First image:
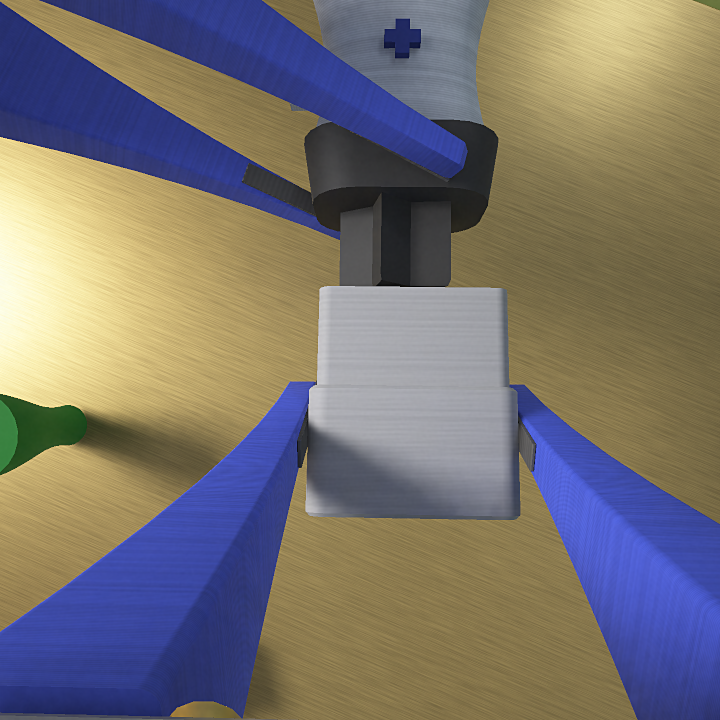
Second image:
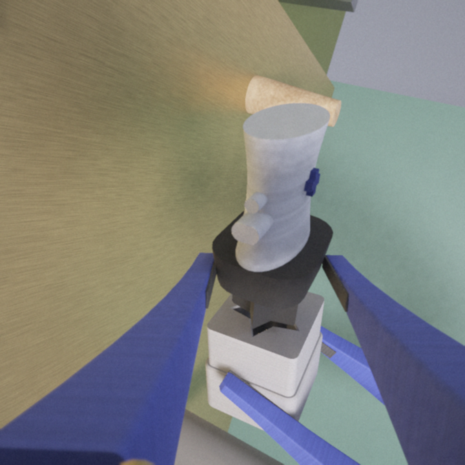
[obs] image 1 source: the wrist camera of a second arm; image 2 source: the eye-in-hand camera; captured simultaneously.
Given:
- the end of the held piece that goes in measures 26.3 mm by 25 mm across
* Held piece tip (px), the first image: (398, 292)
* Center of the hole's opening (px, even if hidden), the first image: (408, 309)
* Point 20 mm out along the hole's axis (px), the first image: (408, 227)
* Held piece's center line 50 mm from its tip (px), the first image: (400, 89)
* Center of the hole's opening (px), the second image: (268, 311)
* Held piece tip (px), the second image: (266, 307)
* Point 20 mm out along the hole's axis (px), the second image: (270, 271)
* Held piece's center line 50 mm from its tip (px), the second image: (280, 193)
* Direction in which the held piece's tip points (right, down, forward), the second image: [-0.05, 0.85, 0.53]
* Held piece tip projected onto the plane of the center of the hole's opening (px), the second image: (266, 315)
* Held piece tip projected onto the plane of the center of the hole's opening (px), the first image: (398, 309)

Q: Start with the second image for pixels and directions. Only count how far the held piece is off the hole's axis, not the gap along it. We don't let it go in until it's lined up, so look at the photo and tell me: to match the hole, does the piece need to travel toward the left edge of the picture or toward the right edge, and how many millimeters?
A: Toward the right edge, 0.7 mm

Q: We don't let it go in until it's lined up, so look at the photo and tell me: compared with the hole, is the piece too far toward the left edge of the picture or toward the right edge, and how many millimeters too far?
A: Toward the left edge, 0.7 mm

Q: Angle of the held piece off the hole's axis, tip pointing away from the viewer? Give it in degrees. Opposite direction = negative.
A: +1

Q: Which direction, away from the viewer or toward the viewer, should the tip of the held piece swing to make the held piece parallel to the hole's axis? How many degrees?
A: Toward, 1°

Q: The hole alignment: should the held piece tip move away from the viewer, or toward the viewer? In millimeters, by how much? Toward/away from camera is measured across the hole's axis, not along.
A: Away, 2.3 mm

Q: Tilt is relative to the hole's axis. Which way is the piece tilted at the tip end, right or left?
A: Left

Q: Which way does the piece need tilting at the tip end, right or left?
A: Right
